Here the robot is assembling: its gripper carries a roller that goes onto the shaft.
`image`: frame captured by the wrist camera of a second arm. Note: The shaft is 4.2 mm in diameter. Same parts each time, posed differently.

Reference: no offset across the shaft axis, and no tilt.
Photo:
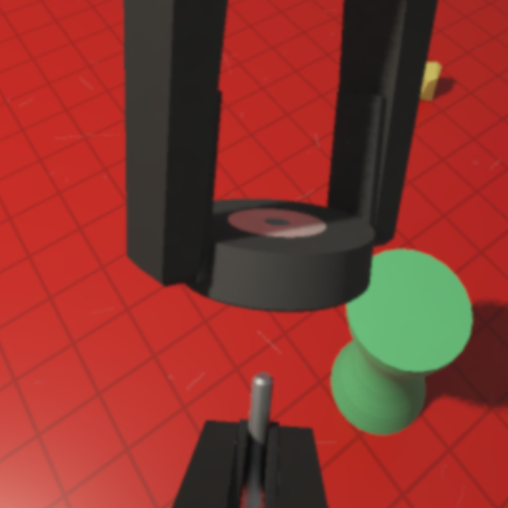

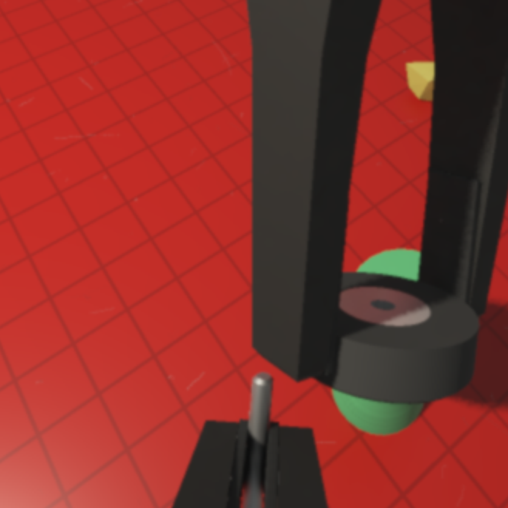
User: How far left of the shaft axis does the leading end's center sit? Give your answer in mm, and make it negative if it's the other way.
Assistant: -22.4
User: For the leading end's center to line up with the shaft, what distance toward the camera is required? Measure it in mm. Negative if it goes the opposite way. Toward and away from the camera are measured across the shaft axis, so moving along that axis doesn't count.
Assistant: 6.4
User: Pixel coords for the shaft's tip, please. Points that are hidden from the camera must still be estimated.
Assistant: [263, 376]
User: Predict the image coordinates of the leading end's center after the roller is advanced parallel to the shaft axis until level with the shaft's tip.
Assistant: [376, 373]
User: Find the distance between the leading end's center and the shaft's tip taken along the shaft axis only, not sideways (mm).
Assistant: 4.2 mm

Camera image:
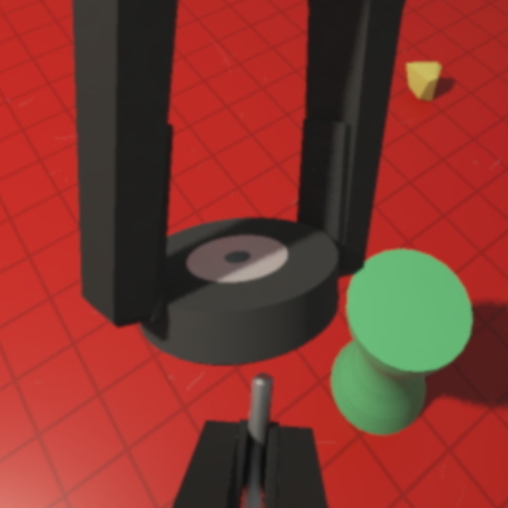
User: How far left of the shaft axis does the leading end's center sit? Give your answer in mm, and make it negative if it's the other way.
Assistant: 5.5
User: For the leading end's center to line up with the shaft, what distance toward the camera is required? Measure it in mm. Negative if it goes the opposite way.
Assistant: -1.7
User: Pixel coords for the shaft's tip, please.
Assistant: [263, 376]
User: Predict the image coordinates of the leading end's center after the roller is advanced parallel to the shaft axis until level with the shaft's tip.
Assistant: [234, 378]
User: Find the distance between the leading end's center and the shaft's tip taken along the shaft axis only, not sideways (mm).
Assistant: 14.4 mm

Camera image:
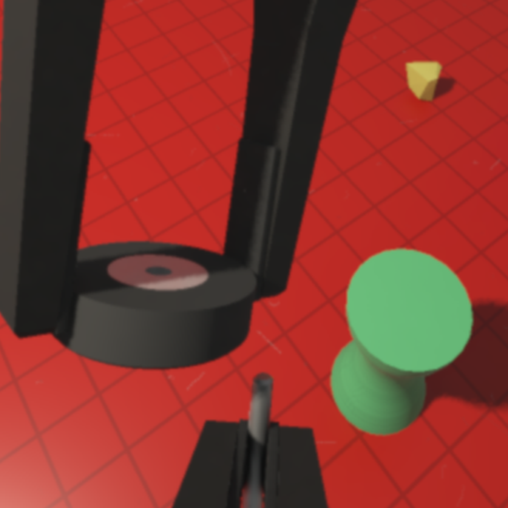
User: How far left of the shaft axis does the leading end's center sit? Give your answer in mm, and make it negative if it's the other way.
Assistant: 22.4
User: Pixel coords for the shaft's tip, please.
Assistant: [263, 376]
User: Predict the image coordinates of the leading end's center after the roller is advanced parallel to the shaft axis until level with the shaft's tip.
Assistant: [148, 370]
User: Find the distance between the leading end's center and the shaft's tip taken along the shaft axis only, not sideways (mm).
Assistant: 9.4 mm

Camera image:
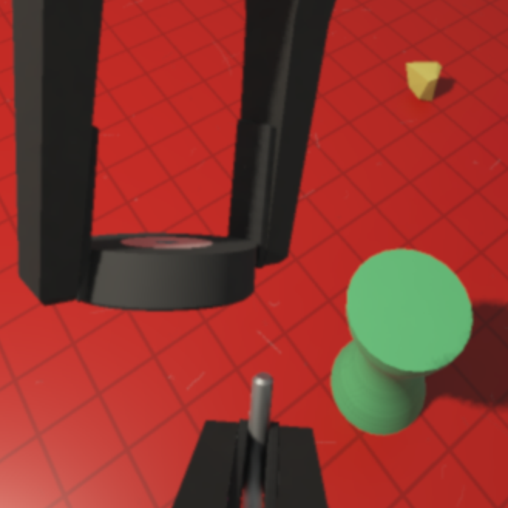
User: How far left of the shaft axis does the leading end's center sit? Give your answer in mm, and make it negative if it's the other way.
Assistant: 21.4
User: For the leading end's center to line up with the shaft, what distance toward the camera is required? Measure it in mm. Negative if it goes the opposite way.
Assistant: 11.2
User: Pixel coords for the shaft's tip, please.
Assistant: [263, 376]
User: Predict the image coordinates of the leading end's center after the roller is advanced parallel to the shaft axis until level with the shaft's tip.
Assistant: [159, 345]
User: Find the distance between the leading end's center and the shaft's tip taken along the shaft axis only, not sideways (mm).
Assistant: 11.5 mm

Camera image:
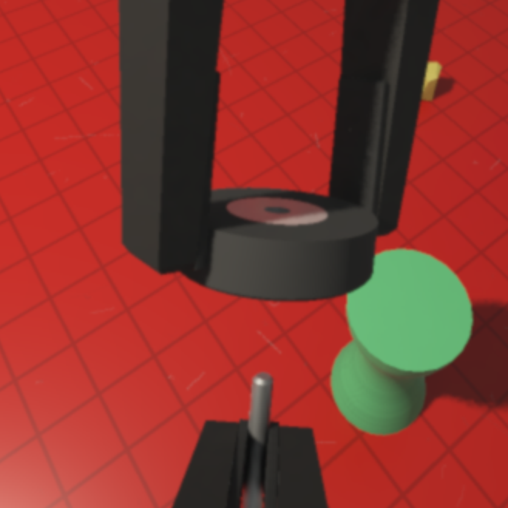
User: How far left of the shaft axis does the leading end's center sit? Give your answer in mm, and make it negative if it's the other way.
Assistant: 0.1
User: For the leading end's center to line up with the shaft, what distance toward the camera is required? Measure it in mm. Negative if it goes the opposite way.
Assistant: -3.3
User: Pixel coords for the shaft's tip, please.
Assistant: [263, 376]
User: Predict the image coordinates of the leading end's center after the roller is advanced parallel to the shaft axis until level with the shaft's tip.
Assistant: [261, 384]
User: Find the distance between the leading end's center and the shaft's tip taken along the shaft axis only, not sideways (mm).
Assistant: 23.8 mm

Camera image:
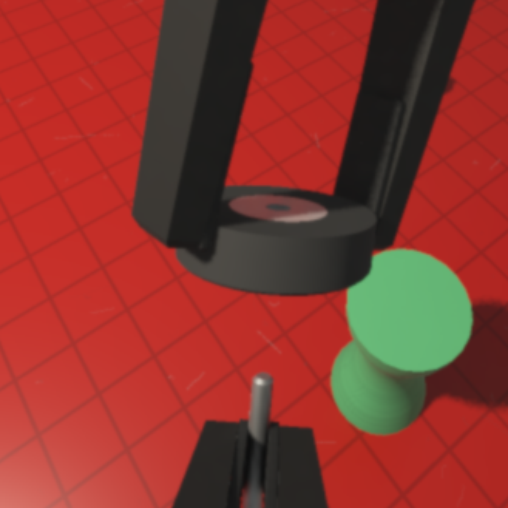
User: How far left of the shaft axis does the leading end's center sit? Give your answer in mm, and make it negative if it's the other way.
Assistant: 0.0
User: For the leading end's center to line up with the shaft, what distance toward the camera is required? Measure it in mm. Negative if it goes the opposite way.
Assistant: 0.0
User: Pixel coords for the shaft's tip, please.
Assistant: [263, 376]
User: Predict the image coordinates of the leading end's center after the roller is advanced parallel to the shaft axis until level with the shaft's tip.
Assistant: [263, 376]
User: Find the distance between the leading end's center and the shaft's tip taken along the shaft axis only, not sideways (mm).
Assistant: 23.5 mm

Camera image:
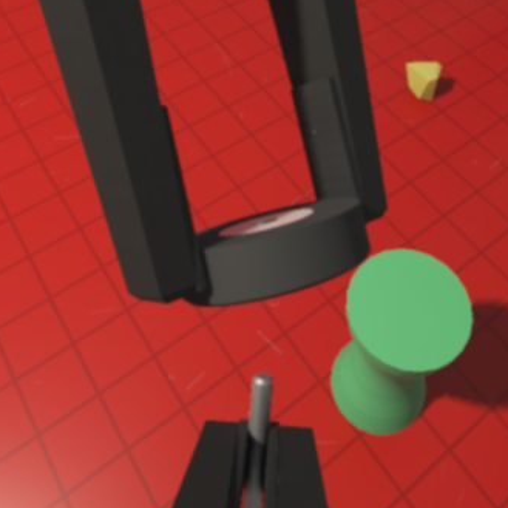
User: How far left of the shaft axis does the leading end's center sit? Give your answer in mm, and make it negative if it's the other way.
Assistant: -1.1
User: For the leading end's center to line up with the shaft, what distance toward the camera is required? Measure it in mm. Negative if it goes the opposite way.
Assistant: 0.9
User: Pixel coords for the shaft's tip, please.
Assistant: [263, 376]
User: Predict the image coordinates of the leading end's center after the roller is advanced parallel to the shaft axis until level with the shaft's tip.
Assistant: [269, 374]
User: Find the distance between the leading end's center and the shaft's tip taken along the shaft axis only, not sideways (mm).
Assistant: 20.5 mm
